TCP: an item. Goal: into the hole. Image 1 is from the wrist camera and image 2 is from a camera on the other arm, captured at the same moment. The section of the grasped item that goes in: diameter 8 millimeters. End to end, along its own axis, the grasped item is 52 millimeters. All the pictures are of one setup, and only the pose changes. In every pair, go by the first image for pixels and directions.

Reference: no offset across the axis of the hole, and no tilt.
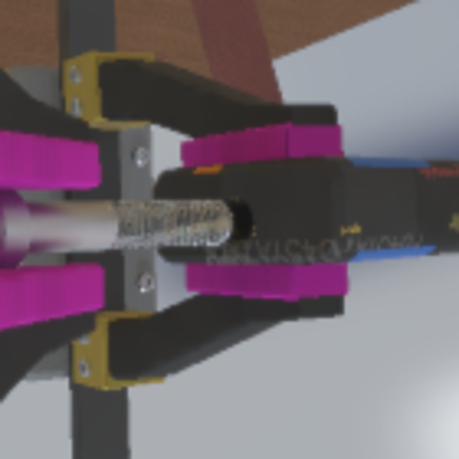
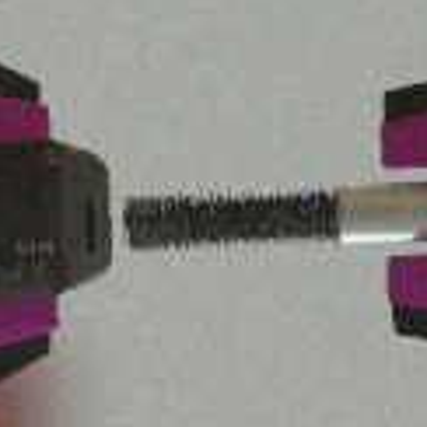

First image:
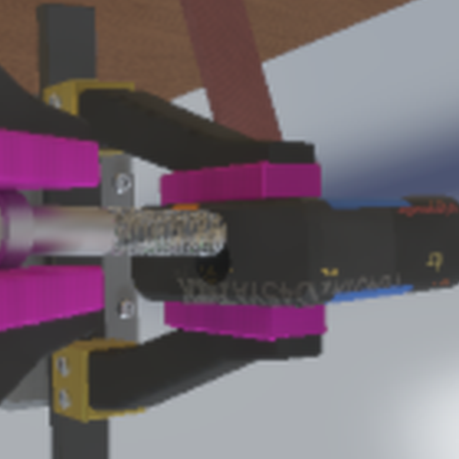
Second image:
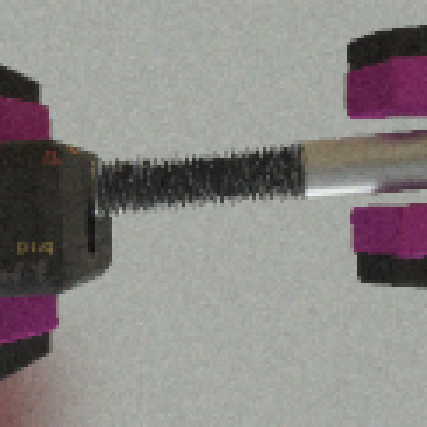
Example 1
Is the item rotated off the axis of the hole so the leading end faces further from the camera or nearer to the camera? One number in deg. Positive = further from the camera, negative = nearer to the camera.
2

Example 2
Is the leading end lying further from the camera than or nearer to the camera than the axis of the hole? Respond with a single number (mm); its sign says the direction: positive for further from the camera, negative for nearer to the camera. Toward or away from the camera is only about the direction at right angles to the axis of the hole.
-1

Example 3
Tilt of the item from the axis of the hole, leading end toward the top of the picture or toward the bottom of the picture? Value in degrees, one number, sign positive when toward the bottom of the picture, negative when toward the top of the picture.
2

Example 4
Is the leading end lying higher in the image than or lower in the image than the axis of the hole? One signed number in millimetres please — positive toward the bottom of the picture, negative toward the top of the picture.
-5

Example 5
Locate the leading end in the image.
[210, 233]

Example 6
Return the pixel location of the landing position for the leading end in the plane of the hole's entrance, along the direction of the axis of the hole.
[212, 233]

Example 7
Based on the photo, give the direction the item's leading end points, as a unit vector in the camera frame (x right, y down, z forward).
[0.71, 0.04, 0.71]

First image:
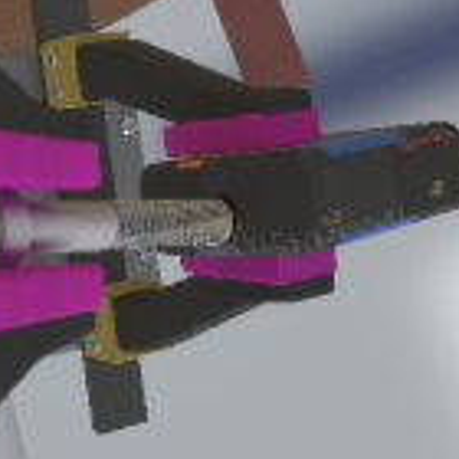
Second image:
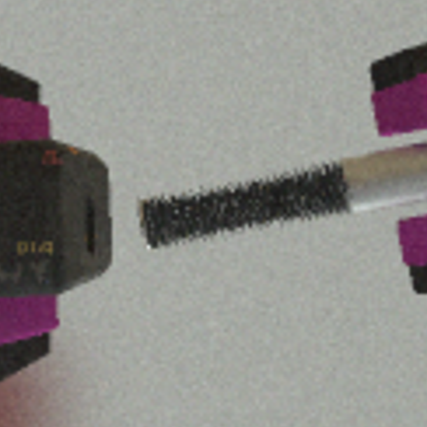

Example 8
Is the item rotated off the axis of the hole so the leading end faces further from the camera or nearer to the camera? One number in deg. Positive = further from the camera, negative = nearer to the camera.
2

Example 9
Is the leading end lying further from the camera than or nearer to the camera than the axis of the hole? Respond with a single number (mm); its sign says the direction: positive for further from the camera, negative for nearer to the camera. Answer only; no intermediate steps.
-5

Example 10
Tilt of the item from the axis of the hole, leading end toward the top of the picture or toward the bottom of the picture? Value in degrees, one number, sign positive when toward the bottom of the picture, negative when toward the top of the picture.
8

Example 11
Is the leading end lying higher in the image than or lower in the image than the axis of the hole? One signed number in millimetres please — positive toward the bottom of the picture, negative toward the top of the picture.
1

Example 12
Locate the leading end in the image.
[216, 221]

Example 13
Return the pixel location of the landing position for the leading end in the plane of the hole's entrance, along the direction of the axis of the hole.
[240, 215]

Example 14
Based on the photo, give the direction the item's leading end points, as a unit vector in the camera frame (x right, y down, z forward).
[0.74, -0.01, 0.68]

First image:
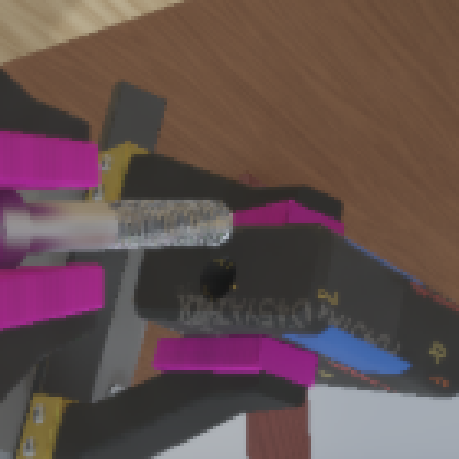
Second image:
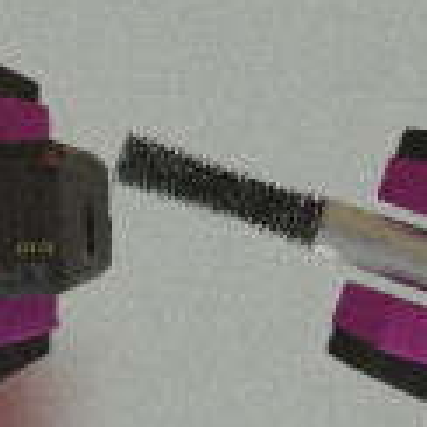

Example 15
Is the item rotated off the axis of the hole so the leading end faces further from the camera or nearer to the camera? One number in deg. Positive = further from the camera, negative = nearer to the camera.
9

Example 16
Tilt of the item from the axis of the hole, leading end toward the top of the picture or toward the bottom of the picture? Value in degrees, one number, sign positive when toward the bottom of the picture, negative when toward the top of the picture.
-20

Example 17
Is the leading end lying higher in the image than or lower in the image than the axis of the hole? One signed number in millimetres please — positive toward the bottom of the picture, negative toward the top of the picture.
-9

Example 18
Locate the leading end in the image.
[216, 221]

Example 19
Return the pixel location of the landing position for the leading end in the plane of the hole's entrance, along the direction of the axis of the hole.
[233, 230]

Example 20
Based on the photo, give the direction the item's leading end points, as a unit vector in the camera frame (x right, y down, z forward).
[0.74, -0.01, 0.68]
